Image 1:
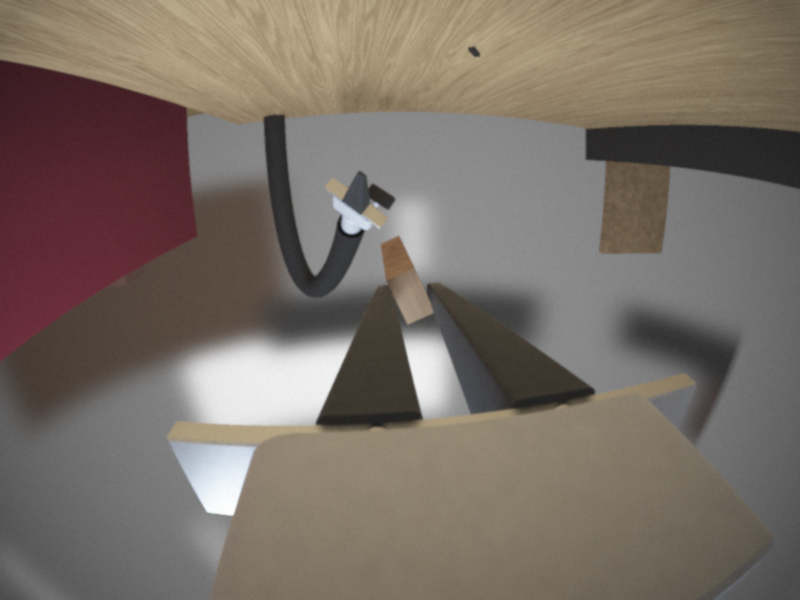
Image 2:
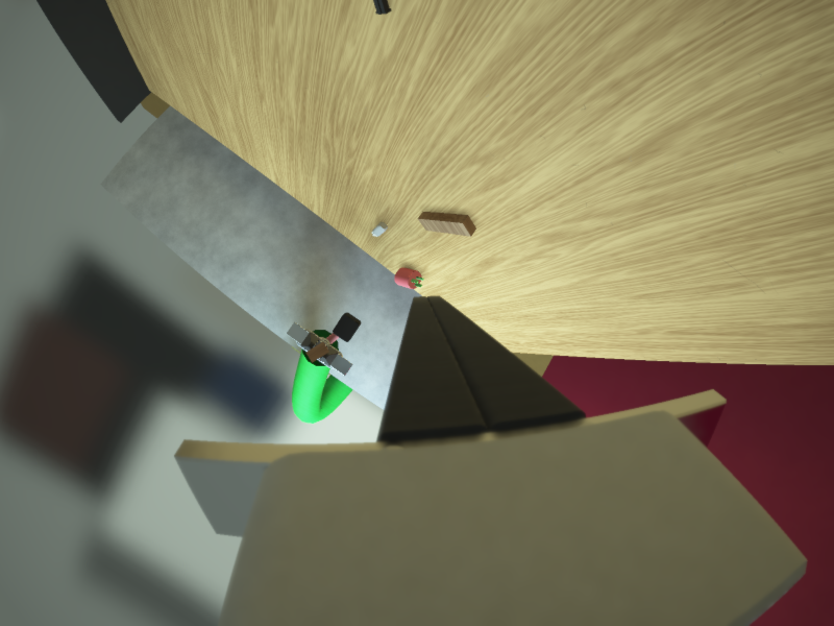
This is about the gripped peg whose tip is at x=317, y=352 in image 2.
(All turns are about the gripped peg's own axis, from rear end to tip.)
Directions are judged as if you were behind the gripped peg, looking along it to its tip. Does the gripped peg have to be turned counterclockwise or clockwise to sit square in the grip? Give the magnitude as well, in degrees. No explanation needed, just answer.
clockwise, 23°

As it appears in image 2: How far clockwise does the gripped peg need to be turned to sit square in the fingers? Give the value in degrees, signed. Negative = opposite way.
-23

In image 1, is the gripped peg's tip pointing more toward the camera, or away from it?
away
